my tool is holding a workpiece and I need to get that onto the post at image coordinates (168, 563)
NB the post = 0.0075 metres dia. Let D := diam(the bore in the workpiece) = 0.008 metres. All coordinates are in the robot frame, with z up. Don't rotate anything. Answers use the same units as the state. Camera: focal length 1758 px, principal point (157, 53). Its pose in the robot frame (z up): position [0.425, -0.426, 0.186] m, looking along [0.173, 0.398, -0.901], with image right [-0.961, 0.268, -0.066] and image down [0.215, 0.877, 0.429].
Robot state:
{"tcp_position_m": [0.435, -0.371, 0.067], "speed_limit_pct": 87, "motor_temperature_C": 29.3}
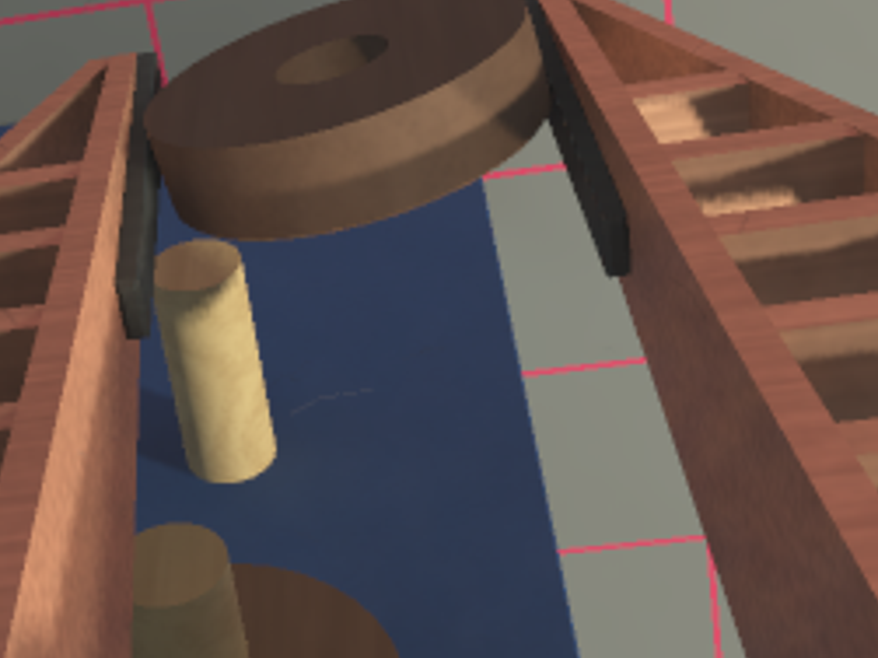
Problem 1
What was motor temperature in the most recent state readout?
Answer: 29.3 C
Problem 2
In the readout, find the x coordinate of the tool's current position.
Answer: 0.435
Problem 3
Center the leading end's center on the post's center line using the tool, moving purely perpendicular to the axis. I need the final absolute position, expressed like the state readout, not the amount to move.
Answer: [0.450, -0.372, 0.089]
